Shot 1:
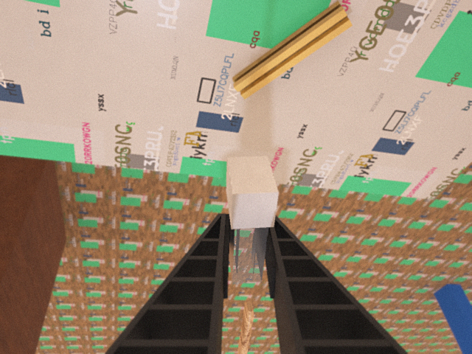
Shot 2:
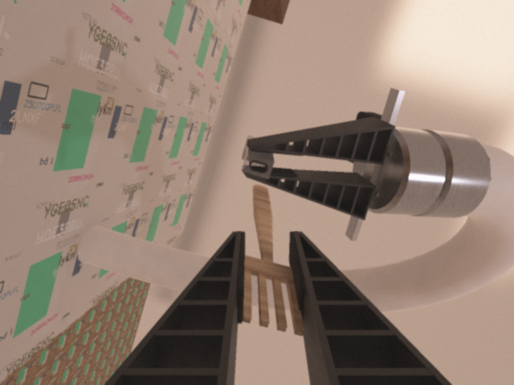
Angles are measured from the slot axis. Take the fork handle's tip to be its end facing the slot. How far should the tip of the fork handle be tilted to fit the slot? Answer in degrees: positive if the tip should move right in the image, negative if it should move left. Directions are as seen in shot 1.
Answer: -2°
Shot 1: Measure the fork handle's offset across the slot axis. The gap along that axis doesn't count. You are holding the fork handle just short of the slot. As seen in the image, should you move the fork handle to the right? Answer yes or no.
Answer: No
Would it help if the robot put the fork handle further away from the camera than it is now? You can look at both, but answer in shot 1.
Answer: Yes
